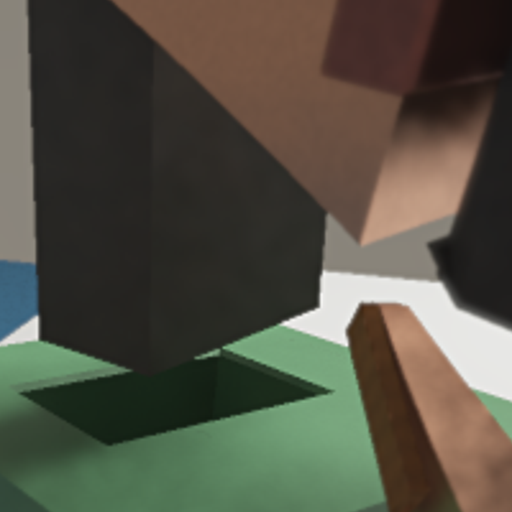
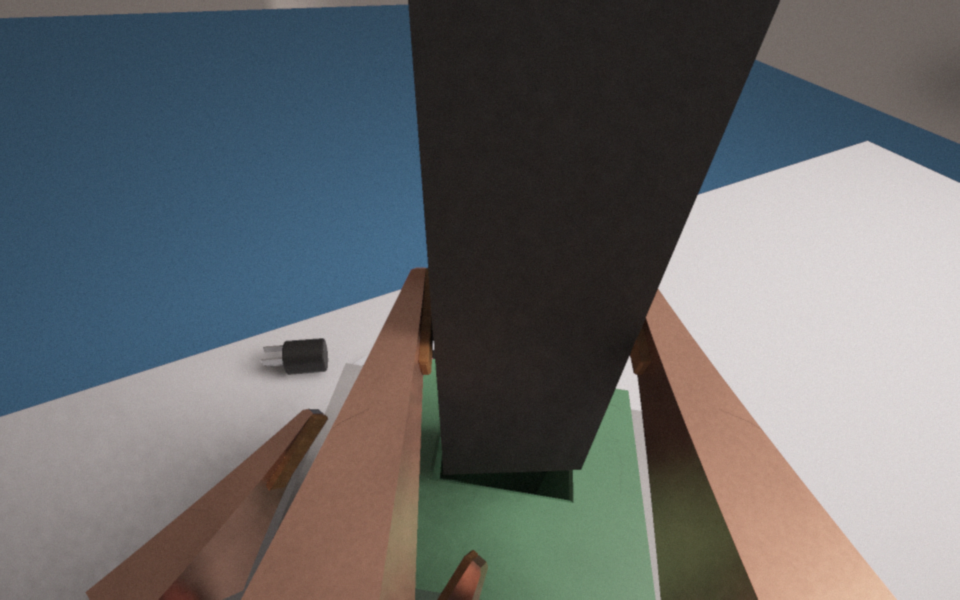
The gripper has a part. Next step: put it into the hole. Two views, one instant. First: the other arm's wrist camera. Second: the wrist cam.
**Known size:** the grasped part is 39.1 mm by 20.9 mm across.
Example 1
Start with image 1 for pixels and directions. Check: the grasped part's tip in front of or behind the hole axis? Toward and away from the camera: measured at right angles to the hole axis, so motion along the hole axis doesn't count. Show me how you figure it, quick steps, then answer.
Image 1: tip at (183, 323), hole at (172, 389)
Image 2: tip at (509, 437), hole at (504, 450)
Let g be the gap along the axis, d the offset away from image 1's camera, and s the offset to the right in image 1
s ≈ 0.8 mm
In image 1 it looks 9.9 mm out along the axis: 0.94 g + 0.34 d = 9.9
In image 2 it looks 4.0 mm out along the axis: 0.45 g + 0.76 d - 0.46 s = 4.0
Solving: g = 10.8 mm, d = -0.6 mm
Answer: In front
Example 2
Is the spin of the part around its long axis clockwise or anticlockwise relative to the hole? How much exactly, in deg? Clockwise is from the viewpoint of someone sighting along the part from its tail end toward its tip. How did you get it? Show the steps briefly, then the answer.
Across its tip, its midline runs from (131, 309) to (242, 339)
Matched to the hole, that would run from (139, 307) to (233, 342)
So it's rolled about 10° anticlockwise
Answer: 10° anticlockwise
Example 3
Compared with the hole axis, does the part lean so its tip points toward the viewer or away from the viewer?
Away
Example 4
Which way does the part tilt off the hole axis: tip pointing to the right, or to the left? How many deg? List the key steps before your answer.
Tip at (183, 323)
30 mm back along its center line: (189, 115)
If it were straight, that would be at (202, 115)
The difference has a component of 13.1 px to the left
At about 7.4 px/mm, that's 13.1 / 7.4 = 1.8 mm
Its tail end leans asin(1.8 / 30) = 3° that way, so its tip points to the right
Answer: 3° right
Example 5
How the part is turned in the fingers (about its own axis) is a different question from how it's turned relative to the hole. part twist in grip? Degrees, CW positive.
-3°
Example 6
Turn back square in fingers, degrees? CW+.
+3°
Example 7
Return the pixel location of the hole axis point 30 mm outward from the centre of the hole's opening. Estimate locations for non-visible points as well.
(189, 192)
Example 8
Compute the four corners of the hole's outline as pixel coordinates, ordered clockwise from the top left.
(15, 387), (219, 349), (326, 391), (109, 442)
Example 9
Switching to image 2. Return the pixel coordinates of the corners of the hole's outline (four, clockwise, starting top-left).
(445, 407), (569, 427), (570, 499), (432, 476)
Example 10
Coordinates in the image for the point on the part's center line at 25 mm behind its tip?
(516, 390)
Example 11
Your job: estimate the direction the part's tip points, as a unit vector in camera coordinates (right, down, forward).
[-0.03, 0.71, 0.71]
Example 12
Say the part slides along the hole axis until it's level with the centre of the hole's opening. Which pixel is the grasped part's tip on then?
(504, 454)
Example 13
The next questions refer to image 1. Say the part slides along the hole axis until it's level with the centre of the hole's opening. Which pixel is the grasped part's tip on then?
(177, 390)
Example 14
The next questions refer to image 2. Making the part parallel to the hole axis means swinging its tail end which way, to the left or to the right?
Right
